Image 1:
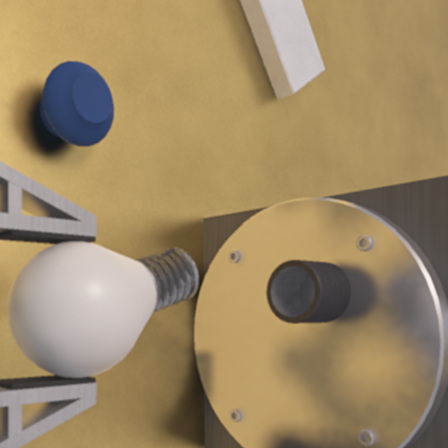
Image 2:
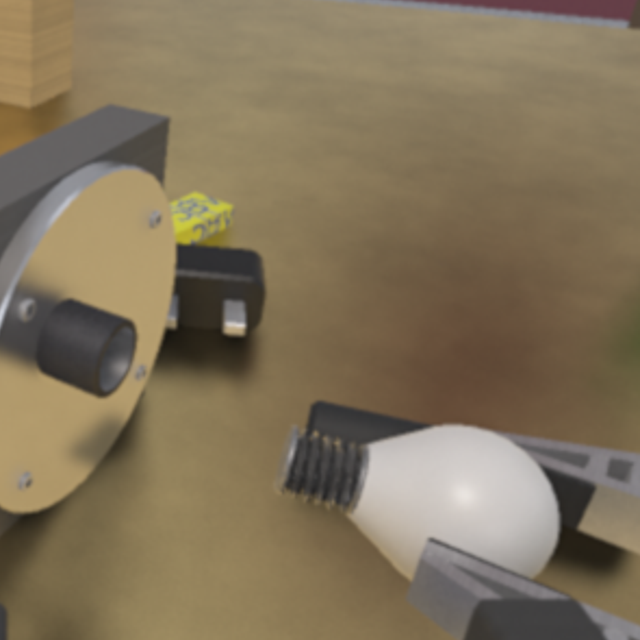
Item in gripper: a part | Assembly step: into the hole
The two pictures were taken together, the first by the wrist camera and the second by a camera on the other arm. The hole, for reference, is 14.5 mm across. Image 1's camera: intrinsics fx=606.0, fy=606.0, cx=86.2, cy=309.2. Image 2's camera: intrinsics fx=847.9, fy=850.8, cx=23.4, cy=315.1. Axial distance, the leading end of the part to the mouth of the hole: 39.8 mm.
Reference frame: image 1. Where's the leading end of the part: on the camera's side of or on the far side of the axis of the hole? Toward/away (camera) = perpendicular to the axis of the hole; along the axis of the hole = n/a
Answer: far side
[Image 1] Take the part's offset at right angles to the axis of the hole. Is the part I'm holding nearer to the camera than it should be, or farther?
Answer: It's farther than it should be.
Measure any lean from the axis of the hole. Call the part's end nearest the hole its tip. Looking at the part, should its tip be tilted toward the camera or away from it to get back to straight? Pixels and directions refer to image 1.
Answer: away
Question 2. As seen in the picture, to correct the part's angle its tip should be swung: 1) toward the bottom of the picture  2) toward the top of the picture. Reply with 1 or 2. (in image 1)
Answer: 1
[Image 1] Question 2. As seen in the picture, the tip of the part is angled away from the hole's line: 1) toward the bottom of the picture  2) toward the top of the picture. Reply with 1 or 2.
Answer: 2
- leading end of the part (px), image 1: [181, 273]
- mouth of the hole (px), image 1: [292, 291]
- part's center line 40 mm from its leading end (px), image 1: [45, 320]
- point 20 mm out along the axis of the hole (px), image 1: [246, 290]
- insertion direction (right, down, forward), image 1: [0.81, 0.00, 0.59]
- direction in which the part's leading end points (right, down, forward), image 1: [0.83, -0.29, 0.48]
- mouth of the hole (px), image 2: [117, 359]
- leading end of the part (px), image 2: [283, 458]
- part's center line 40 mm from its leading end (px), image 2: [505, 524]
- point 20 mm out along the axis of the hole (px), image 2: [201, 392]
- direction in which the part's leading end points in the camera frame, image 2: [-0.94, -0.26, 0.23]
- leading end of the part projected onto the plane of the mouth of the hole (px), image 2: [106, 385]
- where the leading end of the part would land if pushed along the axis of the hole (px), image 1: [278, 278]
